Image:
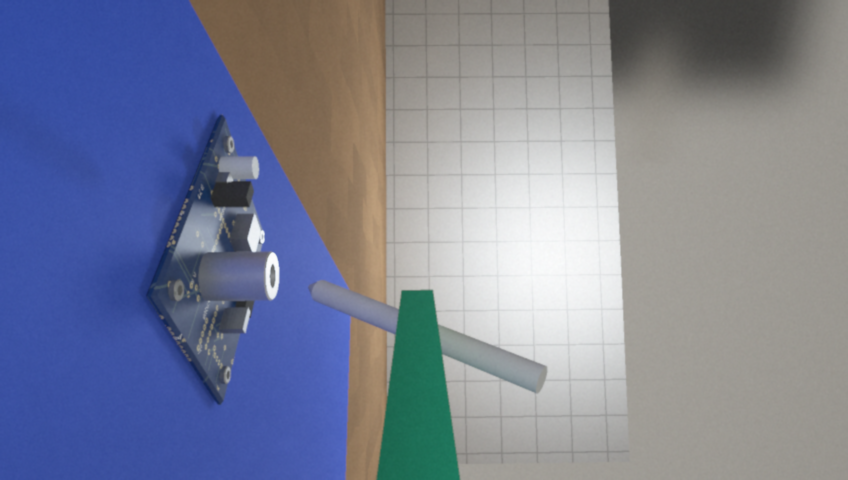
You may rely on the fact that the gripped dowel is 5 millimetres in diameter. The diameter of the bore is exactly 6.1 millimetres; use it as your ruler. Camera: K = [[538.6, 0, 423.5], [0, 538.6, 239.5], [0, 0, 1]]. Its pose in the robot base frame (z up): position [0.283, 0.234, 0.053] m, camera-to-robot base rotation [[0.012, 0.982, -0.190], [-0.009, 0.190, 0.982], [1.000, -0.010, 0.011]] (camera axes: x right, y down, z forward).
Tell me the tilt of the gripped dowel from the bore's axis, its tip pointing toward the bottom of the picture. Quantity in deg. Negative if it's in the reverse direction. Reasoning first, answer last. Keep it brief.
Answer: Tip at [309, 286]
50 mm back along its center line: [519, 370]
If it were straight, that would be at [536, 284]
The difference has a component of 75.1 px toward the bottom of the picture
At about 5.11 px/mm, that's 75.1 / 5.11 = 14.7 mm
Its tail end leans asin(14.7 / 50) = 17° that way, so its tip points toward the top of the picture
So: -17

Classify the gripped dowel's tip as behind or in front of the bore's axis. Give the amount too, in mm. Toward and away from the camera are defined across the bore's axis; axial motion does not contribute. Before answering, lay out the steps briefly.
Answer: Tip at [309, 286], bore at [272, 275]
Gap along the axis ≈ 10.9 mm
Pushed straight in, it lands at [259, 287]
Its miss has a component of 12.9 px toward the viewer
Scale that way ≈ 1.23 px/mm
Offset = 12.9 / 1.23 = 10.5 mm
So: In front, 10.5 mm

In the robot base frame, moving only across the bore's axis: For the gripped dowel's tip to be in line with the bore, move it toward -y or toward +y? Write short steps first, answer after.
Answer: Move toward the bottom of the picture ≈ -2.6 mm, along [0.99, 0.12, 0.00]
Move away from the viewer ≈ 10.5 mm, along [-0.12, 0.99, 0.00]
y: -2.6 × 0.12 + 10.5 × 0.99 = 10.1 mm
So: +y

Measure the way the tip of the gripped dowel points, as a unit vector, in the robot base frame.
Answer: [-0.35, 0.44, -0.83]

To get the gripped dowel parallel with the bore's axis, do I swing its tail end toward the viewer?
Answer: No

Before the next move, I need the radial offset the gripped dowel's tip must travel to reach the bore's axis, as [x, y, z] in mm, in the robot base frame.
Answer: [-3.8, 10.1, 0.0]
